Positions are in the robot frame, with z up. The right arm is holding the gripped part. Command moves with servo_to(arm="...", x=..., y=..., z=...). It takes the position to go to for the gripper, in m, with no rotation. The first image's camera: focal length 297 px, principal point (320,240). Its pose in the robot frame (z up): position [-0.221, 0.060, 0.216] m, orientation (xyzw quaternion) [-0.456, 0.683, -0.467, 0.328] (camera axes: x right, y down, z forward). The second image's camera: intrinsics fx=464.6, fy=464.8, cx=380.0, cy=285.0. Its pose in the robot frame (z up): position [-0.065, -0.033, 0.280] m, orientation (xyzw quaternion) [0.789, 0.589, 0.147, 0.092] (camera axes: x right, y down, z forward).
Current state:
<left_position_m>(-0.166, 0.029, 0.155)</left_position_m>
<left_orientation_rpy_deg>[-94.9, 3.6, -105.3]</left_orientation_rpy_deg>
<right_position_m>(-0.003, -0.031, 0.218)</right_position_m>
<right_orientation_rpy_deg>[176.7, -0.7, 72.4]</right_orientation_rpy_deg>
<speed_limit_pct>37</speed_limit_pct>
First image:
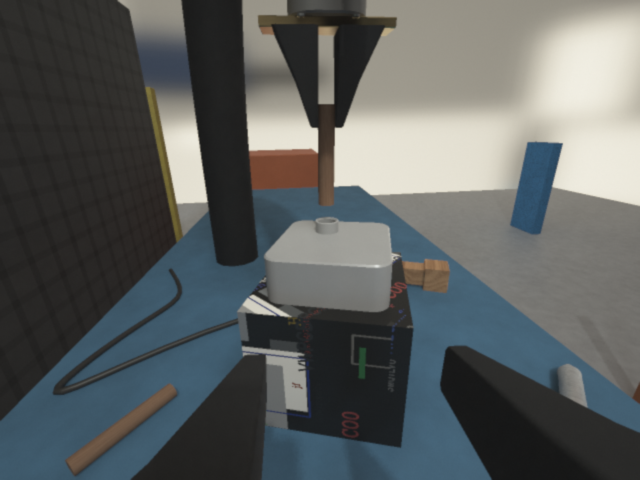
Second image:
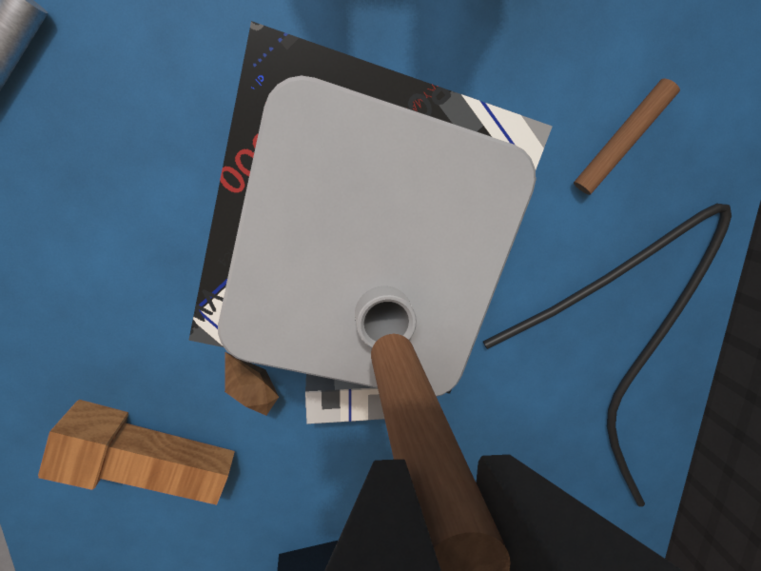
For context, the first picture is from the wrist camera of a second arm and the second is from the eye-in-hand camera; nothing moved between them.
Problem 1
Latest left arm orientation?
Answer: [-94.9, 3.6, -105.3]

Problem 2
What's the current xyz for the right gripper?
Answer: (-0.003, -0.031, 0.218)
